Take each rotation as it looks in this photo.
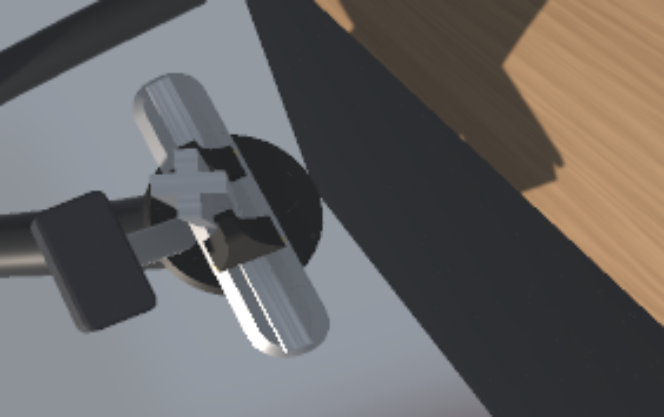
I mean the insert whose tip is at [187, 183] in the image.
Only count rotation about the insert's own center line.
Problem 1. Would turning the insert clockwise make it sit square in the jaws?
no

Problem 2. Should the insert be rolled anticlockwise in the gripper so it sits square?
yes
